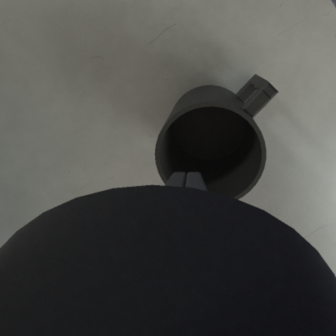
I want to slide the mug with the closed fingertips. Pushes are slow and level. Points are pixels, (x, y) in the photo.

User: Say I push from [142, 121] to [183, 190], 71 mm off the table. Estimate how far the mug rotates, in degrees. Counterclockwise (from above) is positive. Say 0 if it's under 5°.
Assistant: 39
